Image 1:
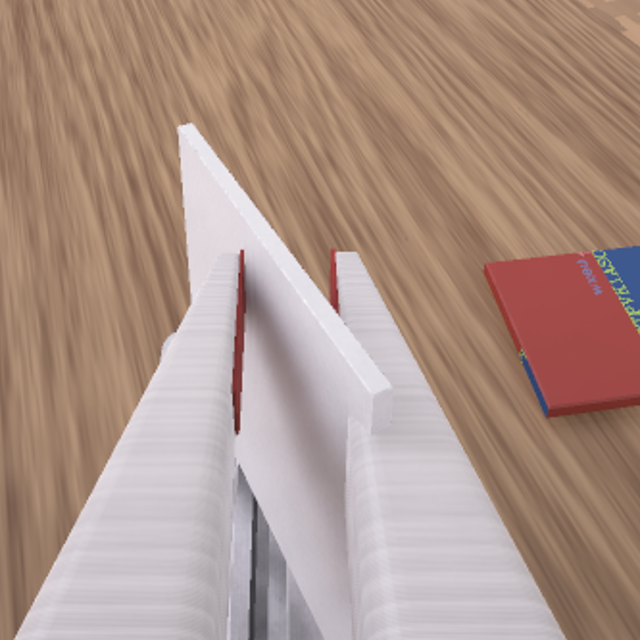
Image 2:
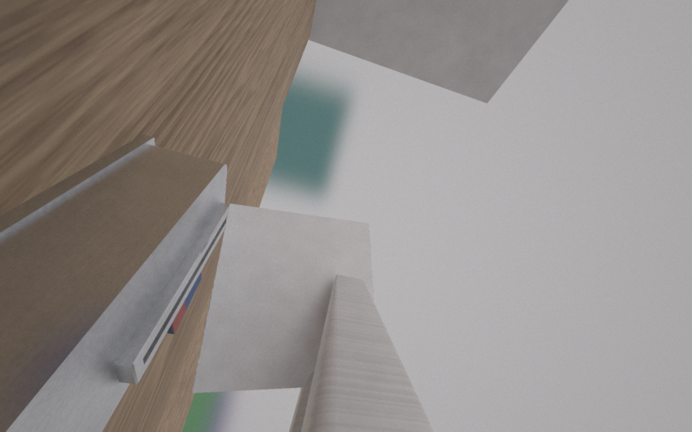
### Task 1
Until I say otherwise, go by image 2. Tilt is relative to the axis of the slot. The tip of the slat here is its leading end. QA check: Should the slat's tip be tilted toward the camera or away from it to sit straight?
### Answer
The tip should be tilted 6° away from the camera.
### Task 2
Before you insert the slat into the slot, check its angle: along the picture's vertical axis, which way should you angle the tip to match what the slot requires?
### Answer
Up
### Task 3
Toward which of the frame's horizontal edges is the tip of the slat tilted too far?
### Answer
Toward the bottom edge
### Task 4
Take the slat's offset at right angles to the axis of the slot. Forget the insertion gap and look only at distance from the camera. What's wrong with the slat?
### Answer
Too close to the camera.
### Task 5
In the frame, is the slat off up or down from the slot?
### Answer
down
